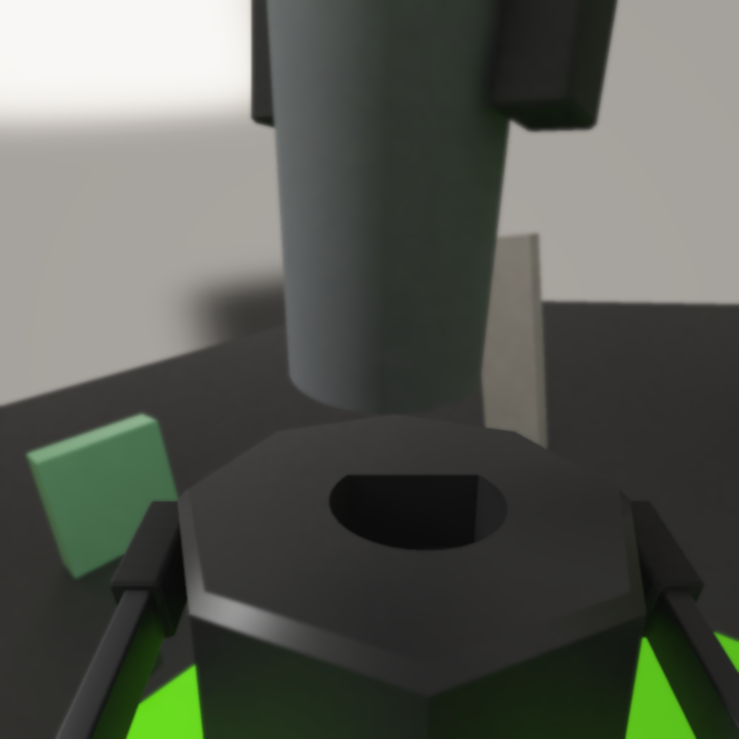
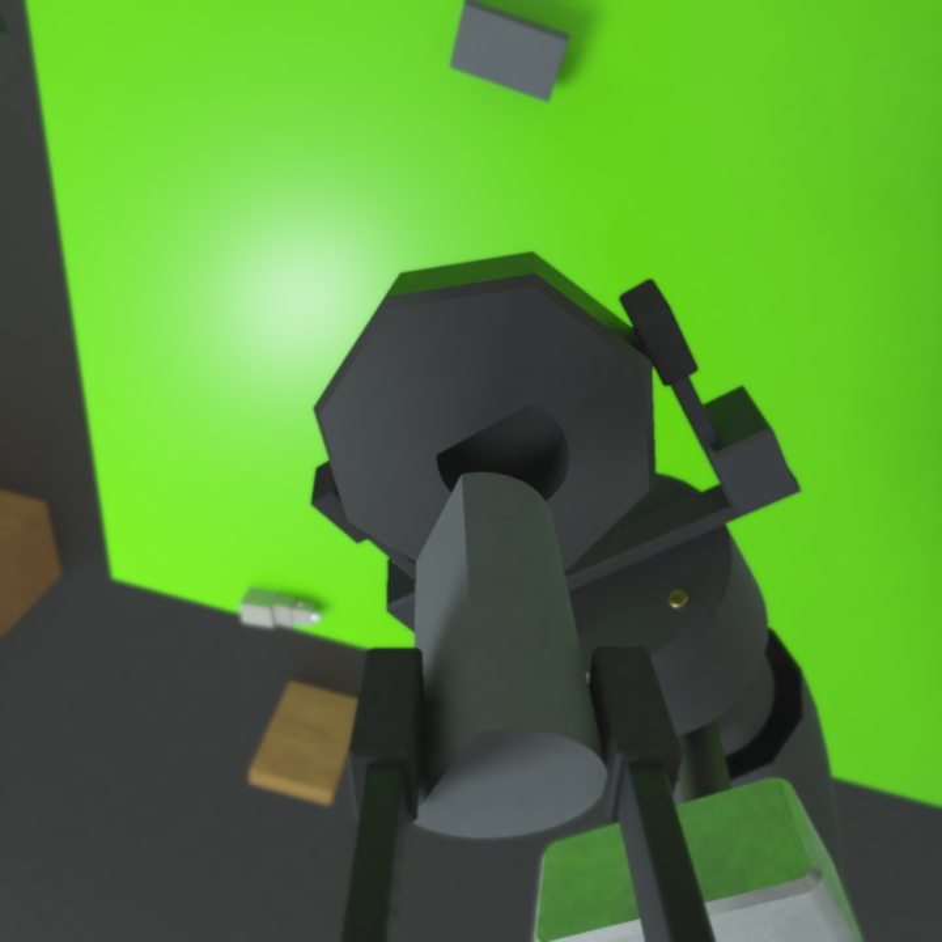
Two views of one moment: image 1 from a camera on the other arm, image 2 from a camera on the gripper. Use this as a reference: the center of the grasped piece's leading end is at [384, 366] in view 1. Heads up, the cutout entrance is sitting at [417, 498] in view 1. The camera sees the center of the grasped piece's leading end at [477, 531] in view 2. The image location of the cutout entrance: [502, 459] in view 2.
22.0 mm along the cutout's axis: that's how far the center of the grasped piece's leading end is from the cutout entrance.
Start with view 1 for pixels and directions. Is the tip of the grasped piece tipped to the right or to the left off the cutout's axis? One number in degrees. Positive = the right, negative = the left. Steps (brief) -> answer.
Tip at [384, 366]
30 mm back along its center line: [390, 146]
If it were straight, that would be at [386, 148]
The difference has a component of 5.3 px to the right
At about 7.79 px/mm, that's 5.3 / 7.79 = 0.7 mm
Its rear end leans asin(0.7 / 30) = 1° that way, so its tip points to the left
Final answer: -1
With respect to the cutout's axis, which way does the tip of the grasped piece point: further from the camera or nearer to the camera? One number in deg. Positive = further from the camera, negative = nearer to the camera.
10
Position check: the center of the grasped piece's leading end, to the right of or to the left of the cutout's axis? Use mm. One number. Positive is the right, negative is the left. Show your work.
Tip at [384, 366], cutout at [417, 498]
Gap along the axis ≈ 22.0 mm
Pushed straight in, it lands at [383, 499]
Its miss has a component of 33.3 px to the left
Scale that way ≈ 6.27 px/mm
Offset = 33.3 / 6.27 = 5.3 mm
Final answer: -5.3
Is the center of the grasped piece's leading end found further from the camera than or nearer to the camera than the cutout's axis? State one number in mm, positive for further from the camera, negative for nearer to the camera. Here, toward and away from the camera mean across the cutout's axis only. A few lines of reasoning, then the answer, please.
View 1: tip at [384, 366], cutout at [417, 498]
View 2: tip at [477, 531], cutout at [502, 459]
Let g be the gap along the axis, d the offset away from view 1's camera, and s the offset to the right in view 1
s ≈ -5.3 mm
In view 1 it looks 18.7 mm out along the axis: 0.87 g + 0.48 d + 0.02 s = 18.7
In view 2 it looks 13.6 mm out along the axis: 0.48 g - 0.77 d - 0.42 s = 13.6
Solving: g = 22.1 mm, d = -1.0 mm
Final answer: -1.0
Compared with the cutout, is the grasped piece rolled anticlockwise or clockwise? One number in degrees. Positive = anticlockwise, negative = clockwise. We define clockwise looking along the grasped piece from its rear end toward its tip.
35
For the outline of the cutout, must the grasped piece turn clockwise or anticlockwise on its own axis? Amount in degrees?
Clockwise, 35 degrees
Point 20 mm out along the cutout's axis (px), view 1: [420, 378]
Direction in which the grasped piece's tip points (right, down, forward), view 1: [-0.01, 0.91, 0.42]
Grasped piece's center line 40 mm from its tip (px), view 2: [493, 730]
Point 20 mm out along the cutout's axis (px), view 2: [501, 511]
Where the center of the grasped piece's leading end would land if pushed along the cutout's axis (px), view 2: [482, 472]
